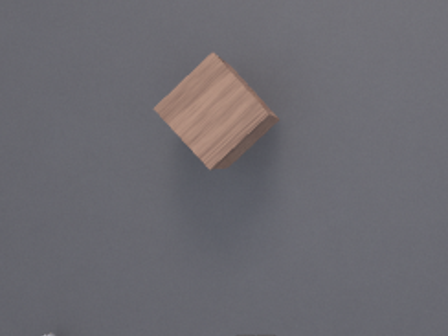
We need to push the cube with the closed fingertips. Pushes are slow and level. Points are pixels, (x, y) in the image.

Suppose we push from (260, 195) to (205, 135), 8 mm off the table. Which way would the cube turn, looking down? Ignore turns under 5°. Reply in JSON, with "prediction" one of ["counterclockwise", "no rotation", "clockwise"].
{"prediction": "clockwise"}
